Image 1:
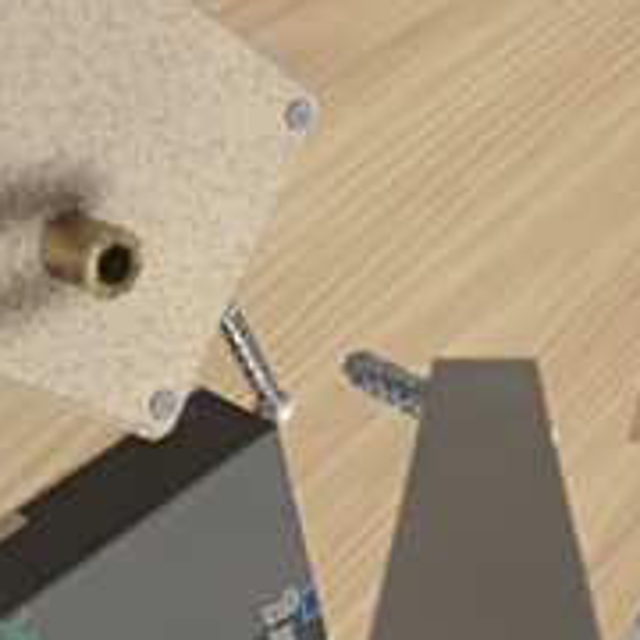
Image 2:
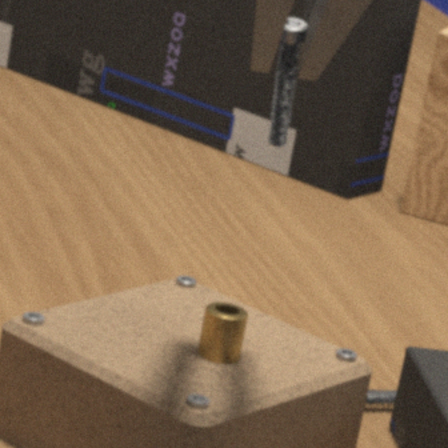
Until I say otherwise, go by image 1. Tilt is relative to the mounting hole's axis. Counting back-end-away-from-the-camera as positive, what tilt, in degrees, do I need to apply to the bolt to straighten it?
10 degrees
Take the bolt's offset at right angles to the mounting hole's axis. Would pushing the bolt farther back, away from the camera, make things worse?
Yes
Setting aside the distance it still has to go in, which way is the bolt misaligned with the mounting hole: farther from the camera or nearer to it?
Farther
